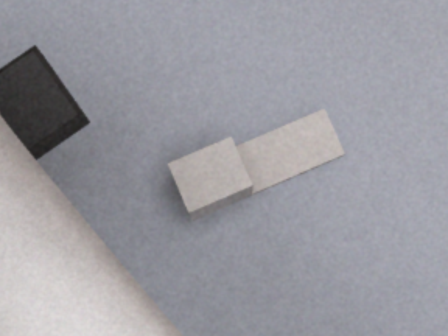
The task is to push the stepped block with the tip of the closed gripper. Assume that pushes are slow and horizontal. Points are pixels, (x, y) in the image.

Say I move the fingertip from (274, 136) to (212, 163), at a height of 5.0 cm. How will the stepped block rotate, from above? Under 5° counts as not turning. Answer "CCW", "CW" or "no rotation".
CCW
